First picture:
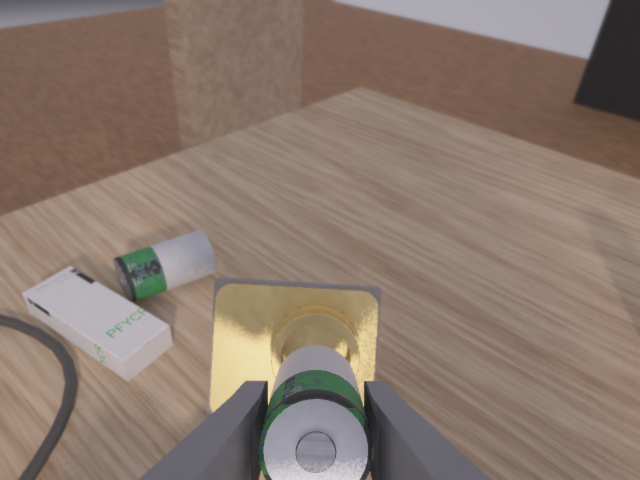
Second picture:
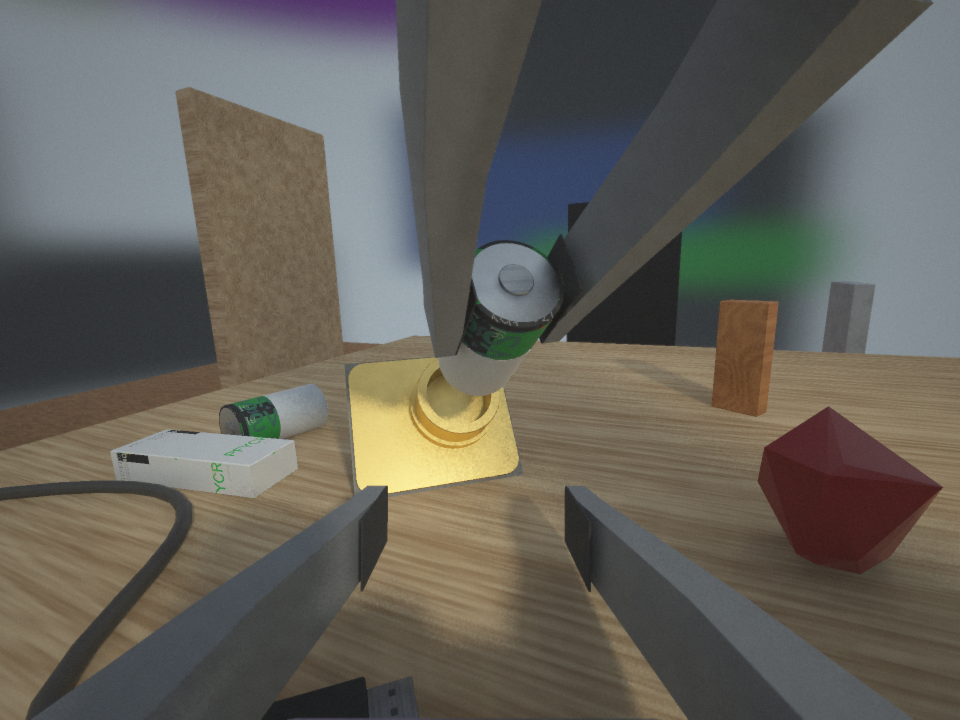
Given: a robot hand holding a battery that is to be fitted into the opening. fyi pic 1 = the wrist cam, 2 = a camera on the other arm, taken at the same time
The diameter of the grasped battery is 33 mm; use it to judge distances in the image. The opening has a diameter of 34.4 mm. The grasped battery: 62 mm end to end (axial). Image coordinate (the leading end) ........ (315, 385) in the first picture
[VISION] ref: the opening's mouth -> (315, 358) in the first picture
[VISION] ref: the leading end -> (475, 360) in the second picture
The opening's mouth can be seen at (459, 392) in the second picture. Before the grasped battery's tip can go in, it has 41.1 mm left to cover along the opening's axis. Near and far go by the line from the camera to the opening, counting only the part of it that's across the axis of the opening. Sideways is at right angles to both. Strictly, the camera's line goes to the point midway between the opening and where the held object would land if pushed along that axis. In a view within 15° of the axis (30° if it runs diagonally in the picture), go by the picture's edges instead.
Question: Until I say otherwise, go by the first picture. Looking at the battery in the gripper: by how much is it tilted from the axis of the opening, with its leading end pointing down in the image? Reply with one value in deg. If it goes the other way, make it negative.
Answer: 0

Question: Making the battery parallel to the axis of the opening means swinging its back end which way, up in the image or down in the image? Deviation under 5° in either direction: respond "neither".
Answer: neither
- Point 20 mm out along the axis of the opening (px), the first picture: (315, 369)
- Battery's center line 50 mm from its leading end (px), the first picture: (315, 435)
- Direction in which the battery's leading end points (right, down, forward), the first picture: [-0.01, -0.01, 1.00]
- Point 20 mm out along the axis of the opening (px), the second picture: (466, 377)
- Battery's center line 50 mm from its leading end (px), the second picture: (506, 299)
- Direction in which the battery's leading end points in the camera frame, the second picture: [-0.21, 0.41, 0.88]
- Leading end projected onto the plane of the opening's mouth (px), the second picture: (459, 393)
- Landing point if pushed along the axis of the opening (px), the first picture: (315, 359)
